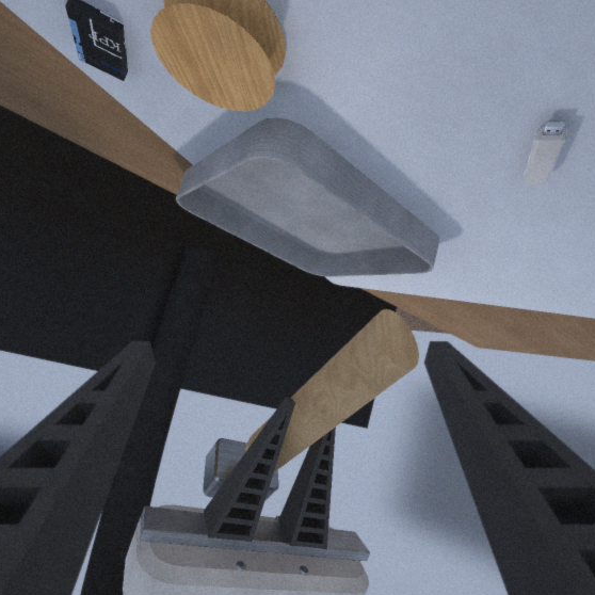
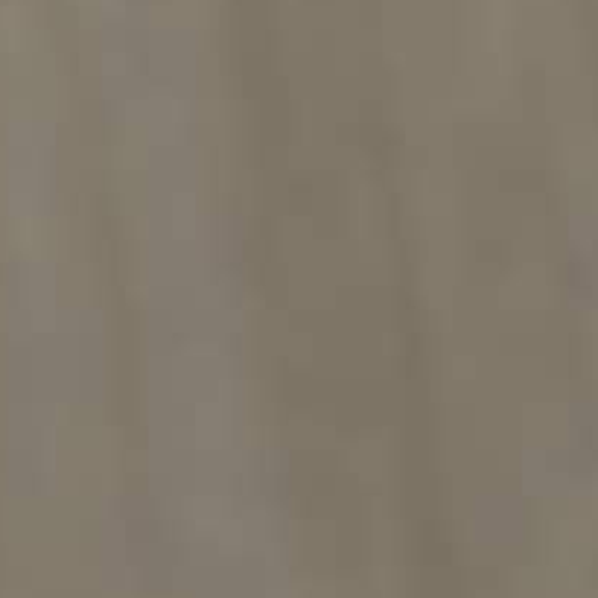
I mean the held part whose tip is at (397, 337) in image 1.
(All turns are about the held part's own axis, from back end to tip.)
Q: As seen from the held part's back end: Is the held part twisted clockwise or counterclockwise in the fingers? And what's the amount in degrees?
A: Counterclockwise, 6°
